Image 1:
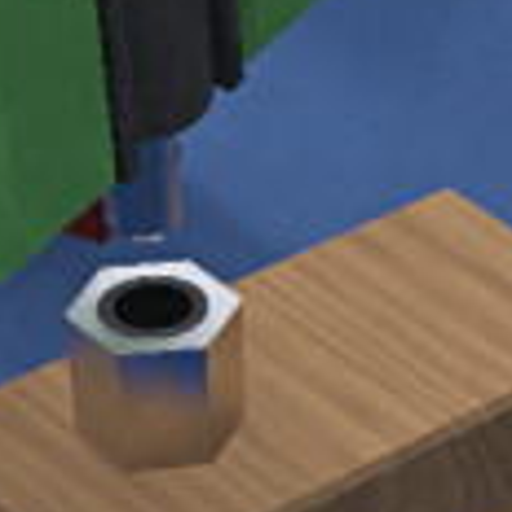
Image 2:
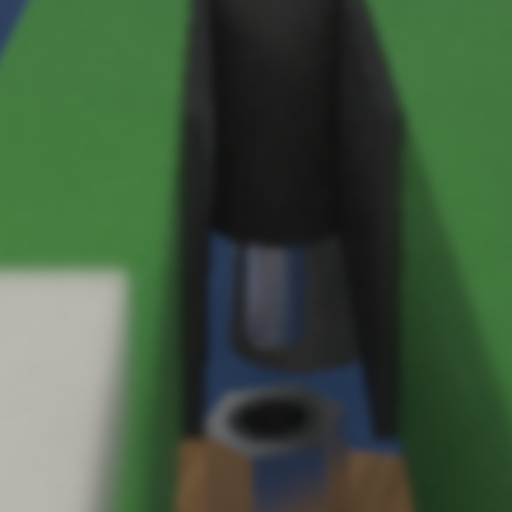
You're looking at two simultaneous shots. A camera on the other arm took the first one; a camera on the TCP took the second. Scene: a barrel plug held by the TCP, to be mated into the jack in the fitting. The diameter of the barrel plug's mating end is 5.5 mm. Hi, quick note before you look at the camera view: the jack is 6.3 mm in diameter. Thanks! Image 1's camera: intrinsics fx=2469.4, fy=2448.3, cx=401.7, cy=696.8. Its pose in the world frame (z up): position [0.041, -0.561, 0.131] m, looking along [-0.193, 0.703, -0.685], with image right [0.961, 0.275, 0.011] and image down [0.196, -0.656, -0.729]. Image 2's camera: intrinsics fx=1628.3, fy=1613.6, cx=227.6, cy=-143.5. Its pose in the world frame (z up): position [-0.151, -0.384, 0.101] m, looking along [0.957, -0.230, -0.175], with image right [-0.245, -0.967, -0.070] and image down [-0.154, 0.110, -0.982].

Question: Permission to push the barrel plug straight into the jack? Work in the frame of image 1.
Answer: Not yet. Swing the barrel plug's top 4° farther from the camera, pivoting on its tip. Shift the barrel plug 1 mm farther from the camera. Then guide it straight in.
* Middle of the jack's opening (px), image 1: (153, 307)
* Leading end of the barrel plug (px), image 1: (145, 225)
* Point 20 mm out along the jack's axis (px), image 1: (136, 69)
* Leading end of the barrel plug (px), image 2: (274, 339)
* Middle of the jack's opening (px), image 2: (273, 418)
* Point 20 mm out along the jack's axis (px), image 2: (259, 211)
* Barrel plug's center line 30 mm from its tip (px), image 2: (275, 17)
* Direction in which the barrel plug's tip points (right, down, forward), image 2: [0.00, 0.99, 0.16]
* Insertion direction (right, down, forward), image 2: [0.07, 0.98, 0.18]
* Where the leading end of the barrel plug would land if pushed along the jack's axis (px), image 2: (279, 416)
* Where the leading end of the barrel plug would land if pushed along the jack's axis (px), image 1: (151, 311)
